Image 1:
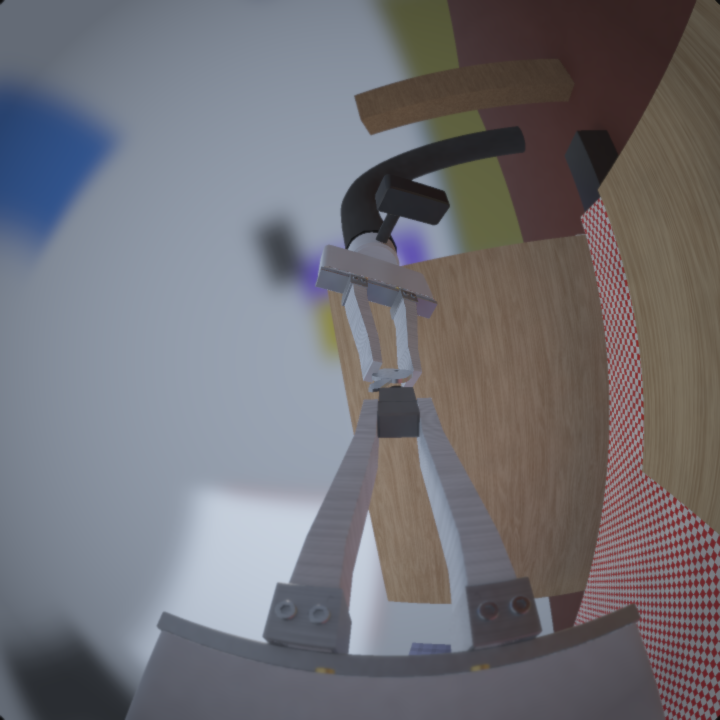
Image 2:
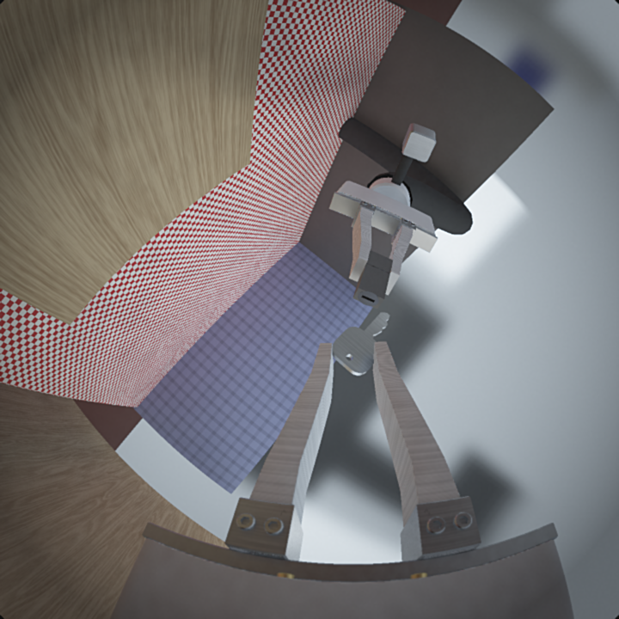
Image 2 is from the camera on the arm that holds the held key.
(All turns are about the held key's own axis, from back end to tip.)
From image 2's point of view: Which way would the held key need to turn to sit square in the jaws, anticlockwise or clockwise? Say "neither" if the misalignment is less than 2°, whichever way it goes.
Anticlockwise

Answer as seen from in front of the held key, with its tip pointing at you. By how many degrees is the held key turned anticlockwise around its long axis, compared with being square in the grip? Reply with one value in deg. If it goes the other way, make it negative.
21.4

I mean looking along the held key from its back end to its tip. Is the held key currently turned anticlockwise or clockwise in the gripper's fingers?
Clockwise

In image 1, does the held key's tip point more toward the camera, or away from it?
Toward

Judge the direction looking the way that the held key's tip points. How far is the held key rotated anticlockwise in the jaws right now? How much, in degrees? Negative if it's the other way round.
-21.4
